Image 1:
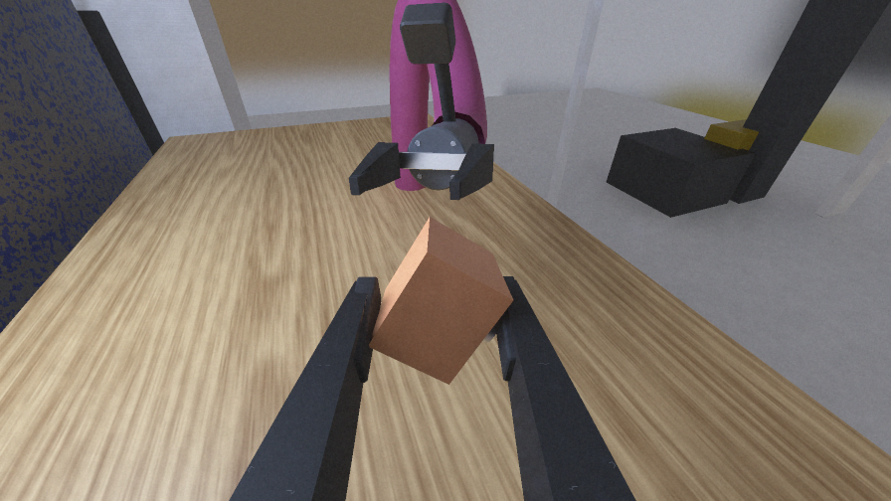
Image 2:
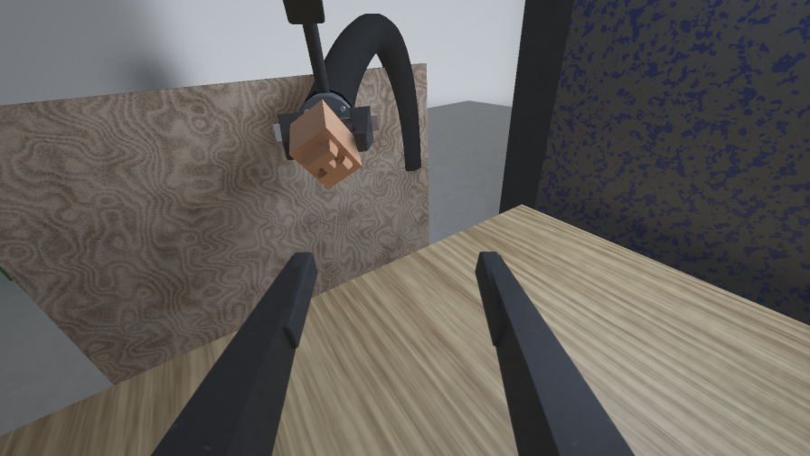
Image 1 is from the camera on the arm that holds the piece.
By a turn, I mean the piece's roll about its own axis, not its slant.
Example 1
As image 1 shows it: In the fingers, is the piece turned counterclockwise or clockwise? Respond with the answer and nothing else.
Clockwise
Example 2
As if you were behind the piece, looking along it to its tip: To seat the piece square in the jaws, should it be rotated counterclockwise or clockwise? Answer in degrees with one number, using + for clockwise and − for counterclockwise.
-31
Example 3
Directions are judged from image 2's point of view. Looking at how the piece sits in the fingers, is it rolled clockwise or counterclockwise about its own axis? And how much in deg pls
Counterclockwise, 31 degrees
